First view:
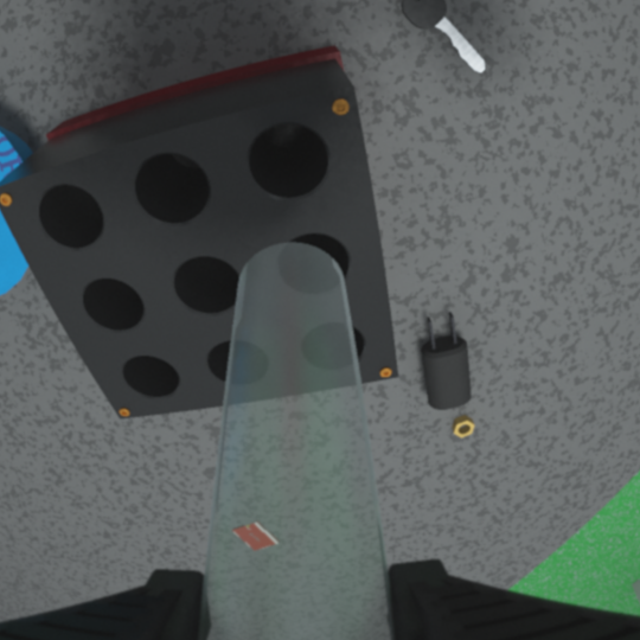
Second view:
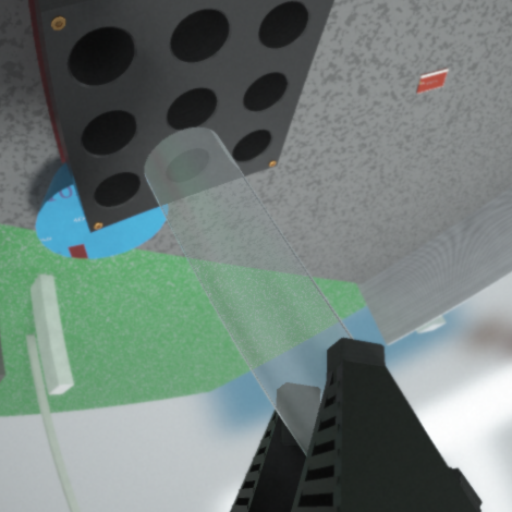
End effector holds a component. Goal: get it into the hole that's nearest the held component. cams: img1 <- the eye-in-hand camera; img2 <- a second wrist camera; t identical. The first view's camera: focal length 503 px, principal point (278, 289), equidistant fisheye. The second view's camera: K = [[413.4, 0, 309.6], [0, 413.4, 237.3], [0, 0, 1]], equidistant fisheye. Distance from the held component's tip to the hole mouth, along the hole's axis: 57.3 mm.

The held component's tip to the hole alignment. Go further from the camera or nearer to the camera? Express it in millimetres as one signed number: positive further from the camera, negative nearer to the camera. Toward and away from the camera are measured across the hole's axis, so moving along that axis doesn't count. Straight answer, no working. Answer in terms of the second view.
-5
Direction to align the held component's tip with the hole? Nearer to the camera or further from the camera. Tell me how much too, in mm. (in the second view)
nearer, 5 mm
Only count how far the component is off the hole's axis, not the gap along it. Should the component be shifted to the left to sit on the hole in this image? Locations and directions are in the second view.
Yes
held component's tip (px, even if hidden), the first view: (291, 286)
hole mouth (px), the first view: (288, 162)
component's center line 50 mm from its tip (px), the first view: (294, 458)
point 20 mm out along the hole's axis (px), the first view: (289, 186)
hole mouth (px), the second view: (102, 58)
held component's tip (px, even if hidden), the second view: (181, 156)
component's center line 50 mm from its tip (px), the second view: (263, 294)
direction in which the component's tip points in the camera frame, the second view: [-0.54, -0.78, 0.31]
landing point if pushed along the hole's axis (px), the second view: (127, 56)
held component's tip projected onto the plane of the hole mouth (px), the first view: (289, 190)
